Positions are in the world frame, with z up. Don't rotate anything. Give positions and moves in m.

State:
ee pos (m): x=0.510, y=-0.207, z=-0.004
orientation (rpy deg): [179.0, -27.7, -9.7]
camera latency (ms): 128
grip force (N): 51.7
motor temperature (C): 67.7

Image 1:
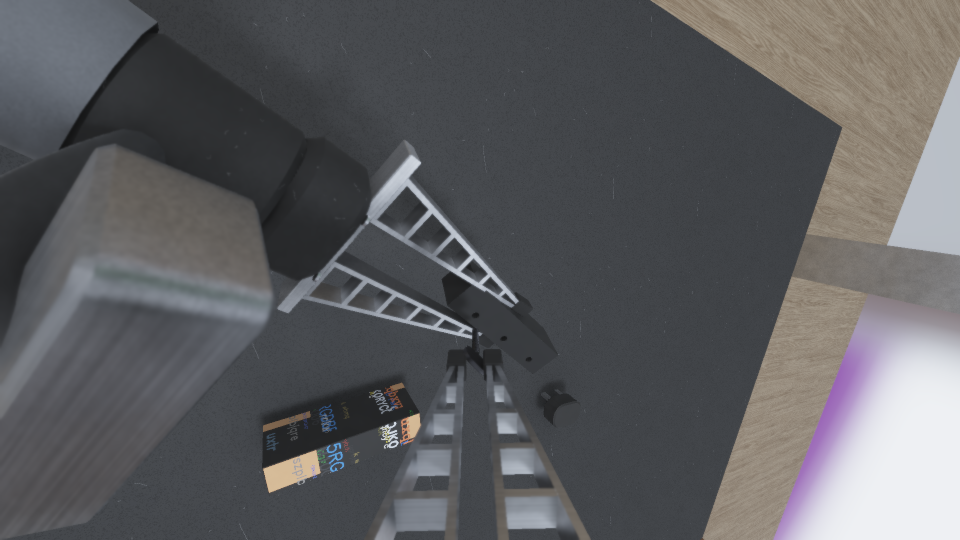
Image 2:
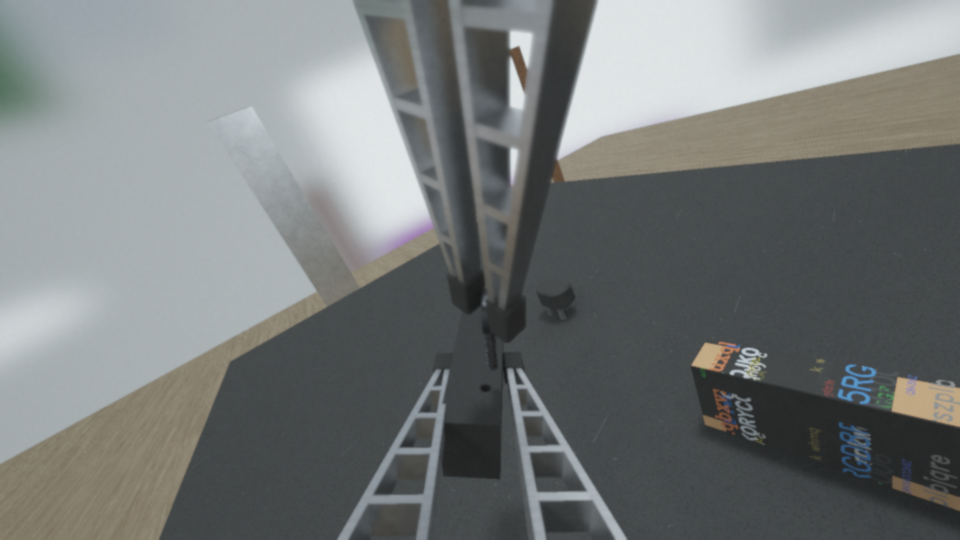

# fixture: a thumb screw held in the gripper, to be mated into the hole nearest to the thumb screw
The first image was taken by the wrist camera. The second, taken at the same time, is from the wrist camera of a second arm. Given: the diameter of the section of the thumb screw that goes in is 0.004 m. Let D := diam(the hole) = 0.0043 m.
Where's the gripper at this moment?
x=0.510, y=-0.207, z=-0.004
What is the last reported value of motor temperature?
67.7 C
